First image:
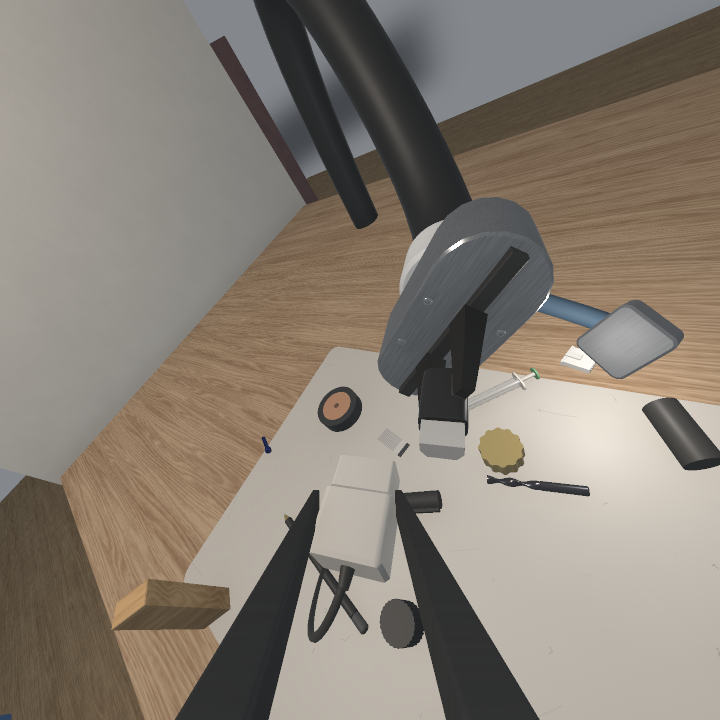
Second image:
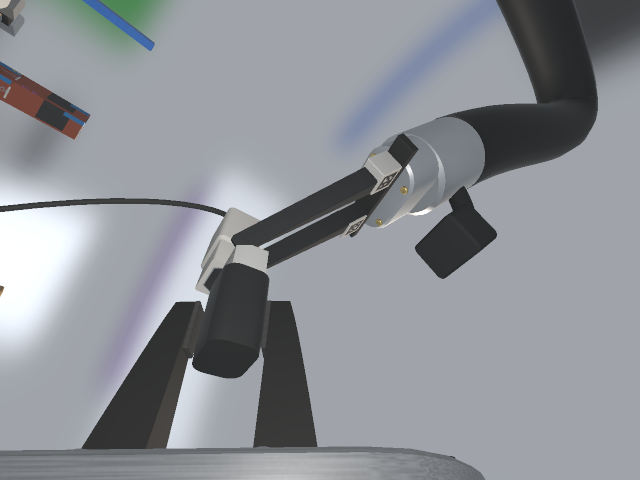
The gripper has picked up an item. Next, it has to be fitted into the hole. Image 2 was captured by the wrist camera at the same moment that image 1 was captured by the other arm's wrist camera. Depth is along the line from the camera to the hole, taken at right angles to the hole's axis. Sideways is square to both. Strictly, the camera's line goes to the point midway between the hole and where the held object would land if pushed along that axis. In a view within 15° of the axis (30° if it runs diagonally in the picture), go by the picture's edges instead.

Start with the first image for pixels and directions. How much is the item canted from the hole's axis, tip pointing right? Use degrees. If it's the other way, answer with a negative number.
0
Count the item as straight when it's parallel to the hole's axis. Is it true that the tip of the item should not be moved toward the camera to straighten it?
No
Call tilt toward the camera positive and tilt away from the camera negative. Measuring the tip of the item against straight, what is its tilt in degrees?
-3°
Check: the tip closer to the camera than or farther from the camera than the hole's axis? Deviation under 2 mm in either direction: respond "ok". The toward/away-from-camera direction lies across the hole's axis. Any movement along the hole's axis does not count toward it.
closer
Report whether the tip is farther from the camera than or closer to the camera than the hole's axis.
closer
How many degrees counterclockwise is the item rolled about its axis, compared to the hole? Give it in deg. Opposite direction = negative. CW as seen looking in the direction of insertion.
+1
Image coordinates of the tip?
(441, 452)
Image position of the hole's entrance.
(370, 468)
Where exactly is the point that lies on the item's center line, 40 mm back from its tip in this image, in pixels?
(444, 381)
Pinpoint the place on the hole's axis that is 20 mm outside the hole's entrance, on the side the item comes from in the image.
(379, 429)
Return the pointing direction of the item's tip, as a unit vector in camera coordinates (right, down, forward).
[-0.23, 0.71, -0.67]
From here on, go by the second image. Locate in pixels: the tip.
(244, 260)
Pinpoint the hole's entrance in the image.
(221, 282)
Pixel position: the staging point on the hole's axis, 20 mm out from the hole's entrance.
(209, 318)
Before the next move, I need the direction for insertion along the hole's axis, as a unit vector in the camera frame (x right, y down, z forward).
[0.04, -0.65, 0.76]
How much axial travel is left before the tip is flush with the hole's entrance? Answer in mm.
10.9 mm
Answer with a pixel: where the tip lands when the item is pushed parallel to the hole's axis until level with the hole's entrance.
(249, 241)
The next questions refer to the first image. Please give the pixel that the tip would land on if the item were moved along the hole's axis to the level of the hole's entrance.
(440, 476)
